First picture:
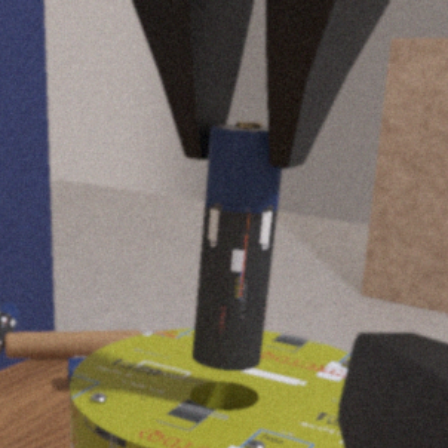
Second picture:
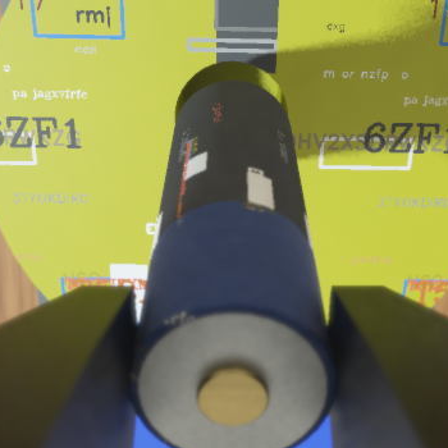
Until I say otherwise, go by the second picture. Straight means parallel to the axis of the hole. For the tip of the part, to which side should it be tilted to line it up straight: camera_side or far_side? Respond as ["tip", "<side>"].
["tip", "far_side"]
